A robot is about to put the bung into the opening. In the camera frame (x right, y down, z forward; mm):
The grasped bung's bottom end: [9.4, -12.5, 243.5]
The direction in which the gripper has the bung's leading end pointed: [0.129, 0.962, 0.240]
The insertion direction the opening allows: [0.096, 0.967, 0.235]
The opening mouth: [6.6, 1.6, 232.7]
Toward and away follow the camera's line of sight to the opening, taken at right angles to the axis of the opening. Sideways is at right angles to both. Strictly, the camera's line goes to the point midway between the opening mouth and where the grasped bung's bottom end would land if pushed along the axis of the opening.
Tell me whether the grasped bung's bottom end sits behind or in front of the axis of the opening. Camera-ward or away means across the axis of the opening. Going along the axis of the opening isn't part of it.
Behind

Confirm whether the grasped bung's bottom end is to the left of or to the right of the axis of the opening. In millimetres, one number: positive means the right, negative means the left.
+3.7

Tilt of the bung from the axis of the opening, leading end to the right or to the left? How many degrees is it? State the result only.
Right, 2°

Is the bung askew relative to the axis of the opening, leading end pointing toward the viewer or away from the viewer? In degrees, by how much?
0°
